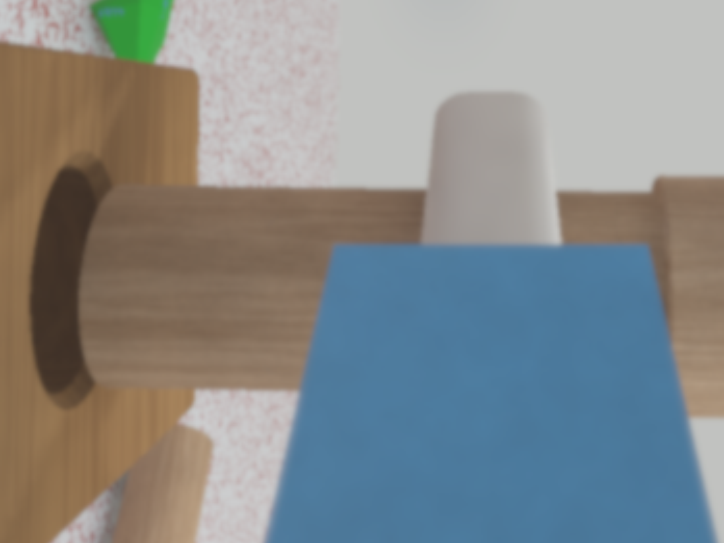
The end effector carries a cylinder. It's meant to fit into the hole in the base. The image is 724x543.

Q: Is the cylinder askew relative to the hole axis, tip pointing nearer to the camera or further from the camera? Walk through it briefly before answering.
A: If it were straight, the cylinder would be seen about 72° from end-on
It's seen about 70° from end-on
Its tail end leans 72 - 70 = 2° nearer to the camera, so its tip points further from the camera
So: Further
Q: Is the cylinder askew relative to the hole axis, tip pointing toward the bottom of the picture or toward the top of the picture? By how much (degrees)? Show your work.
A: Tip at [117, 284]
50 mm back along its center line: [473, 290]
If it were straight, that would be at [473, 285]
The difference has a component of 5.1 px toward the bottom of the picture
At about 7.31 px/mm, that's 5.1 / 7.31 = 0.7 mm
Its tail end leans asin(0.7 / 50) = 1° that way, so its tip points toward the top of the picture
So: Up, 1°
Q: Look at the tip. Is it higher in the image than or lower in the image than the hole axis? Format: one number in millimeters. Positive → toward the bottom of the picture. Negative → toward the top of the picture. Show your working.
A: Tip at [117, 284], hole at [80, 277]
Gap along the axis ≈ 2.9 mm
Pushed straight in, it lands at [97, 284]
Its miss has a component of 6.5 px toward the bottom of the picture
Scale that way ≈ 7.42 px/mm
Offset = 6.5 / 7.42 = 0.9 mm
So: 0.9
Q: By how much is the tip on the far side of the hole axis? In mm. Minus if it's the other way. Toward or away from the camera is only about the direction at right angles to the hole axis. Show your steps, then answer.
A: Tip at [117, 284], hole at [80, 277]
Gap along the axis ≈ 2.9 mm
Pushed straight in, it lands at [97, 284]
Its miss has a component of 17.6 px further from the camera
Scale that way ≈ 2.5 px/mm
Offset = 17.6 / 2.5 = 7.0 mm
So: 7.0
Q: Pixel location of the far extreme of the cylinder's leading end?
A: [150, 284]
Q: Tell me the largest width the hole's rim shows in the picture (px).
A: 228 px
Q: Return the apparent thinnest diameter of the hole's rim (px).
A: 79 px
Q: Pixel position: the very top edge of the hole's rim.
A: [87, 166]
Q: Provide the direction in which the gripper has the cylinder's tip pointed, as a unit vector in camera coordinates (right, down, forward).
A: [-1.00, -0.01, 0.04]
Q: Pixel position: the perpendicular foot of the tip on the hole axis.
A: [101, 277]
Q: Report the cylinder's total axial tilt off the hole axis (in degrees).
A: 2°
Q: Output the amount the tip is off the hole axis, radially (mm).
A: 7.1 mm
